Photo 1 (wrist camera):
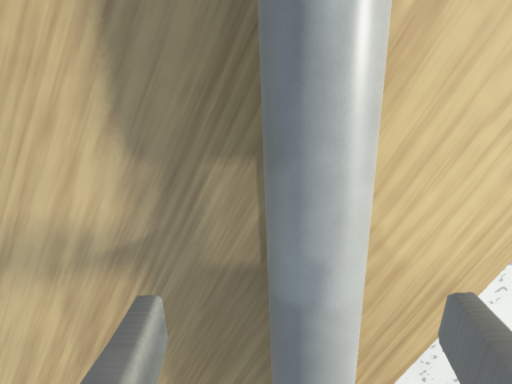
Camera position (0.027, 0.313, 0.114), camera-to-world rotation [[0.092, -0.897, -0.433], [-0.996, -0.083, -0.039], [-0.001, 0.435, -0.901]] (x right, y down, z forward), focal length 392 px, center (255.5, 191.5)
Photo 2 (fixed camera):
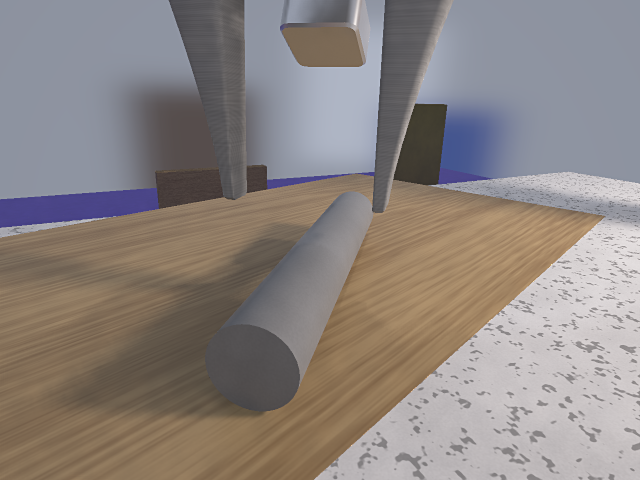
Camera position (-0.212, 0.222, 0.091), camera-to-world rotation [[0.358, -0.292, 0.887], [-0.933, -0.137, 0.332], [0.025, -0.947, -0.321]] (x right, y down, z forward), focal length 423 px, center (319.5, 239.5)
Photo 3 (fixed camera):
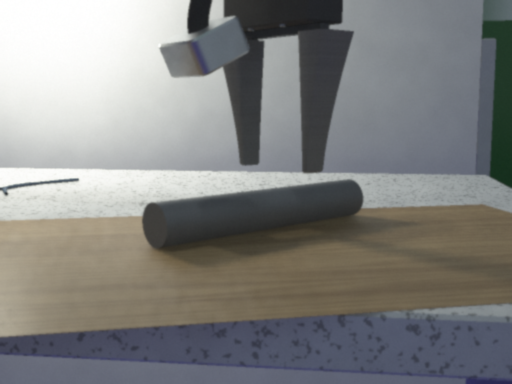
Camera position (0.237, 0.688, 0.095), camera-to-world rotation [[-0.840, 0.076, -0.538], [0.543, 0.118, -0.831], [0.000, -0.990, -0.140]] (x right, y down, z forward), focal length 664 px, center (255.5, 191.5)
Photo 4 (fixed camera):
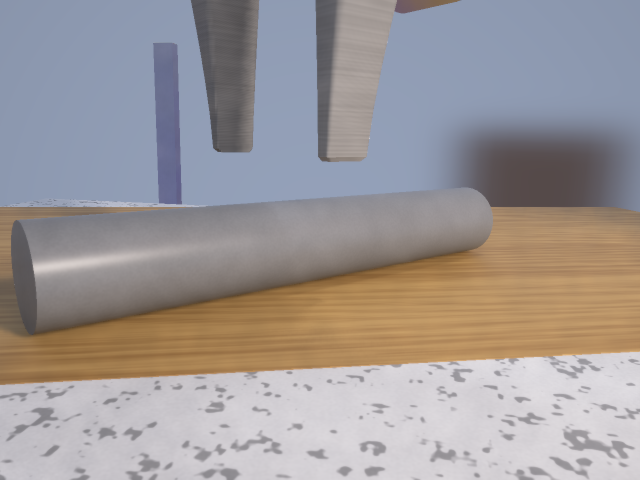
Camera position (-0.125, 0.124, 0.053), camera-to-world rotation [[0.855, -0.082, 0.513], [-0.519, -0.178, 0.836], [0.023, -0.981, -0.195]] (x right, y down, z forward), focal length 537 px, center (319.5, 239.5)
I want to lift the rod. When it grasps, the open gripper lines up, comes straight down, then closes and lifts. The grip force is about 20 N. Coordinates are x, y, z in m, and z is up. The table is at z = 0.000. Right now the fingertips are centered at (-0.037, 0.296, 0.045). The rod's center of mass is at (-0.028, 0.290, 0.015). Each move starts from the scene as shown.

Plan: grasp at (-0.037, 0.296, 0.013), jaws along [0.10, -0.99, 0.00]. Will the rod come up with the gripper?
Yes.

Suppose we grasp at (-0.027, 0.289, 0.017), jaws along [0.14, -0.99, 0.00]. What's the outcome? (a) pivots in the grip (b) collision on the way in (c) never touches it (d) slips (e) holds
e

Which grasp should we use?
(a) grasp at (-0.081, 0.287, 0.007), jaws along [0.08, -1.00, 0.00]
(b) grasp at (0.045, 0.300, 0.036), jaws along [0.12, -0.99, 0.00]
(a)
